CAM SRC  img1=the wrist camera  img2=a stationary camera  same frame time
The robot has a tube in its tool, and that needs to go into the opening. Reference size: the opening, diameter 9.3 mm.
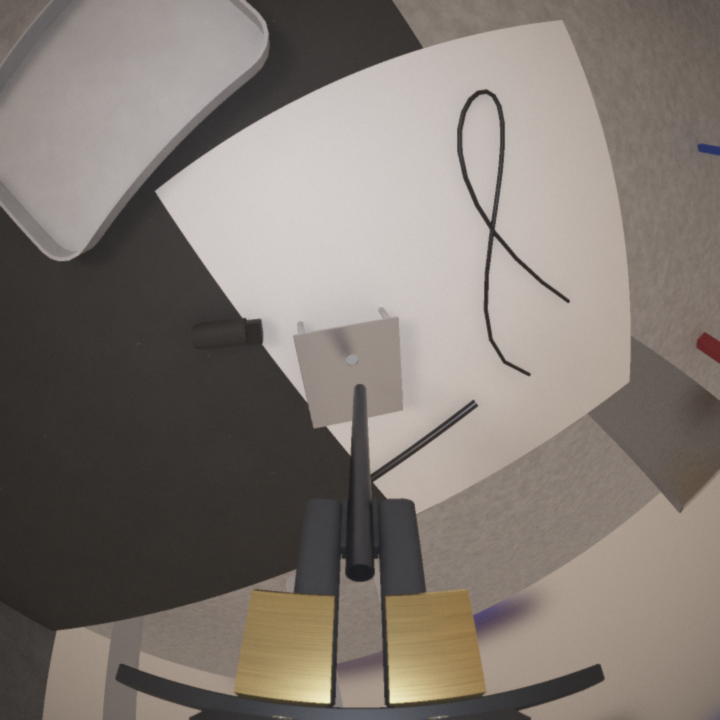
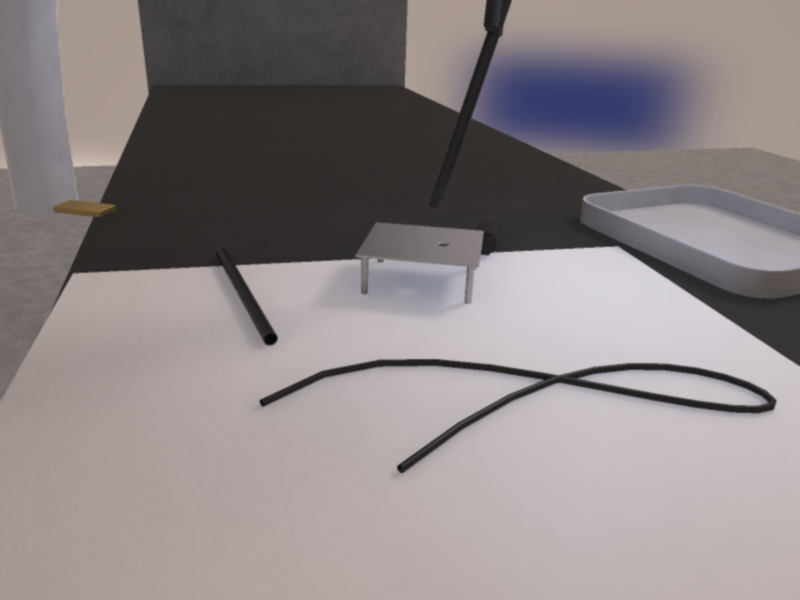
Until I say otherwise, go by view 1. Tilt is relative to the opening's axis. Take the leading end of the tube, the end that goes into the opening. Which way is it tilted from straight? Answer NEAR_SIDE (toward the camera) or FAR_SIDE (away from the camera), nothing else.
FAR_SIDE
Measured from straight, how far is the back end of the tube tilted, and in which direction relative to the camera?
17°, toward the camera
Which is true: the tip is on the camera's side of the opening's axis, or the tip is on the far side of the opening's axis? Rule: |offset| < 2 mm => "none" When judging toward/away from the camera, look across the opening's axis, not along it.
far side
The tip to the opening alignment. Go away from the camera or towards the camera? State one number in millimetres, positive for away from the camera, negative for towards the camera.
-7.6
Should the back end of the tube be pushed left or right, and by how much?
Right, 6°
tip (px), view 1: (359,389)
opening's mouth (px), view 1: (352,360)
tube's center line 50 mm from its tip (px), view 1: (359,422)
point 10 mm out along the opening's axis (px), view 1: (354,367)
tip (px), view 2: (434,206)
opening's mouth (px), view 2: (442,244)
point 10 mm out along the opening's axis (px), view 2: (443,230)
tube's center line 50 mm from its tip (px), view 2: (458,136)
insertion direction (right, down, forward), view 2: [-0.03, 0.91, 0.41]
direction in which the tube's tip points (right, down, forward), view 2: [-0.31, 0.91, 0.28]
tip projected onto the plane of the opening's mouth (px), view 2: (432,243)
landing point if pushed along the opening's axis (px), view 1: (352,369)
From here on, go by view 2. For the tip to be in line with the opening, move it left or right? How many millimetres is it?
right, 7.8 mm
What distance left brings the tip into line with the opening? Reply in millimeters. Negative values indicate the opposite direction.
-7.8
